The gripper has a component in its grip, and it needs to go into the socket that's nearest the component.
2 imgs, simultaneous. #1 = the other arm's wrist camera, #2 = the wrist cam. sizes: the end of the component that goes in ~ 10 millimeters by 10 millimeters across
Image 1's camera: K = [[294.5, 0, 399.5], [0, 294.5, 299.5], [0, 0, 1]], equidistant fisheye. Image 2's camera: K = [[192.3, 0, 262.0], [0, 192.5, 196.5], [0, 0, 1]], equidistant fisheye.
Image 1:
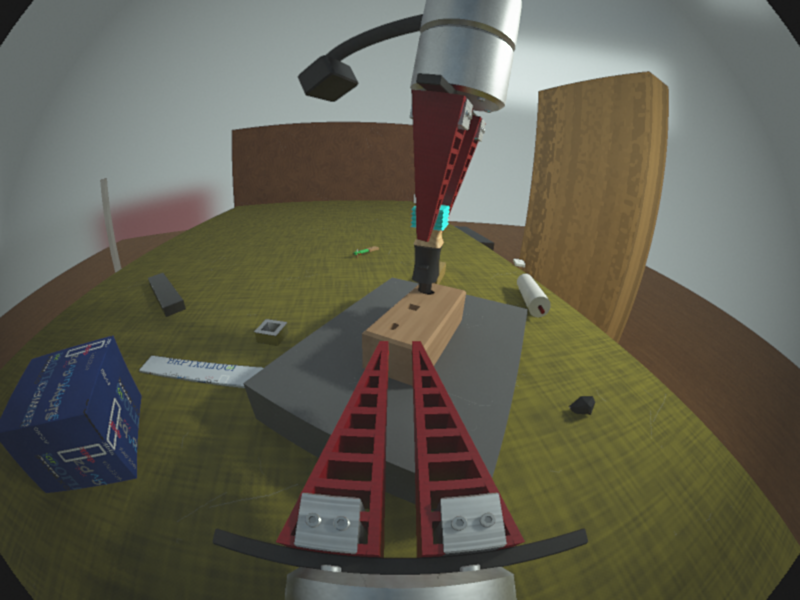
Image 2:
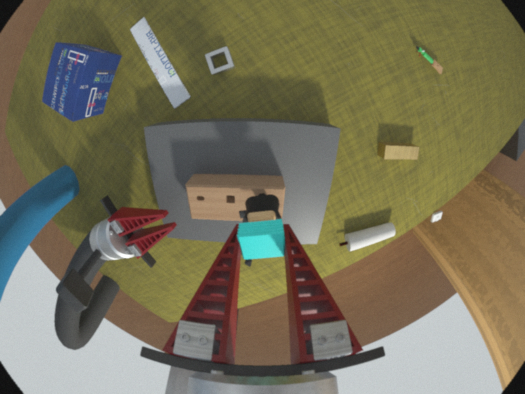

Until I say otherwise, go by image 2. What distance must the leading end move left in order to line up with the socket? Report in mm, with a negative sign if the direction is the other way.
0
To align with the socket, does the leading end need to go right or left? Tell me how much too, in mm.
0 mm
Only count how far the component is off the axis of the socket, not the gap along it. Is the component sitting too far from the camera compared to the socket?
No
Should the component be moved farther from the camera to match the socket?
Yes
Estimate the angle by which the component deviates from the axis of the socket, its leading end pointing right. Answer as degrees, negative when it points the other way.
0.0
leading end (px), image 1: (424, 291)
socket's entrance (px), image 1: (428, 292)
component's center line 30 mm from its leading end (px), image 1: (427, 254)
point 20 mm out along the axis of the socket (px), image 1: (430, 268)
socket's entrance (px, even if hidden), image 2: (262, 200)
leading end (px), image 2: (262, 197)
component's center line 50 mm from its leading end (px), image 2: (262, 231)
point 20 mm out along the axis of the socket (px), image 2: (262, 211)
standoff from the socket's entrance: 0 mm
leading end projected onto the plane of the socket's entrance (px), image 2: (262, 197)
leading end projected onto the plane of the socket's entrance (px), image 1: (424, 291)
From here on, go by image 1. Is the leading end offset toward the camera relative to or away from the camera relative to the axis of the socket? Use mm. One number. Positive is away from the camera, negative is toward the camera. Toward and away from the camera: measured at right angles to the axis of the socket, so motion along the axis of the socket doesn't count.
1
